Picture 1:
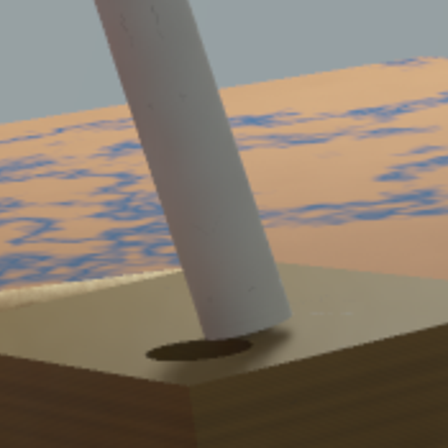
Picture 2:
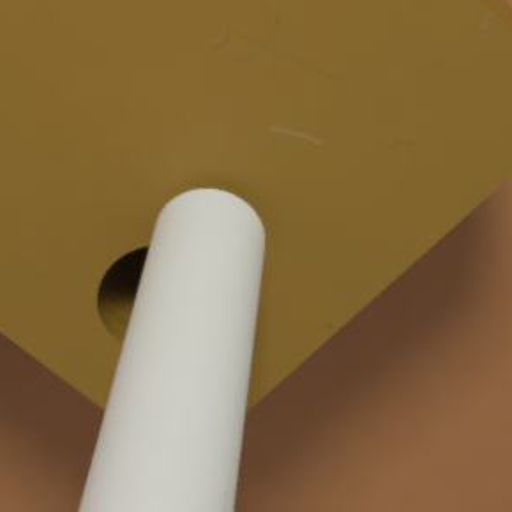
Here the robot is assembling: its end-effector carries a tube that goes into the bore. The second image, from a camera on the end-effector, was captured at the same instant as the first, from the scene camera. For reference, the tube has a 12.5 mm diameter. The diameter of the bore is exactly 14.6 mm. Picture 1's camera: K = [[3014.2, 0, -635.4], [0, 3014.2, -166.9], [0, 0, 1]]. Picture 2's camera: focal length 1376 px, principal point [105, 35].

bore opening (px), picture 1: [198, 349]
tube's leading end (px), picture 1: [248, 326]
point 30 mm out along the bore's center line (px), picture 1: [166, 135]
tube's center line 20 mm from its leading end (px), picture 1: [203, 189]
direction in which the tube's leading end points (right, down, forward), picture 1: [0.30, 0.95, -0.07]
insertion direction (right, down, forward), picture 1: [0.15, 0.99, -0.01]
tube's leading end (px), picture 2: [209, 238]
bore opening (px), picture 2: [159, 300]
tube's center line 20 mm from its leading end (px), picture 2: [190, 339]
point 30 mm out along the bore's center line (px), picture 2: [171, 469]
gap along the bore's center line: 1.2 mm
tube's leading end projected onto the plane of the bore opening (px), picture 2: [208, 232]
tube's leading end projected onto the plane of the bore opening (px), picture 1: [249, 334]
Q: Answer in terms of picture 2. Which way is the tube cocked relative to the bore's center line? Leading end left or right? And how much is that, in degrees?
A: 10 degrees right
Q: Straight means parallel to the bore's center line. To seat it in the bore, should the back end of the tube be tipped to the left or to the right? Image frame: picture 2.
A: right
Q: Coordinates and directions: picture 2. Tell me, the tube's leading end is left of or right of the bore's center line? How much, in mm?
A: 6.4 mm right
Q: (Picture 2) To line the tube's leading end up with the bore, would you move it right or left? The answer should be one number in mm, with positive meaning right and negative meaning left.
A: -6.4
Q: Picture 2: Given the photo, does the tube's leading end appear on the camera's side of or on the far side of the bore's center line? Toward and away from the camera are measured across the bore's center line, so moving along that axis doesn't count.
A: camera's side
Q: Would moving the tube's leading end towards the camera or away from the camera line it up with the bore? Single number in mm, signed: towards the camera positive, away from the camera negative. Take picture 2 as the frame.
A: -8.2
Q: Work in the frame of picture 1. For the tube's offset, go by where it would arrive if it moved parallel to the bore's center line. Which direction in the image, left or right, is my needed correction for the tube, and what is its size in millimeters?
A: Left, 7.1 mm
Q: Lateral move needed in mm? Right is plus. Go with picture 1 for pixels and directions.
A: -7.1 mm
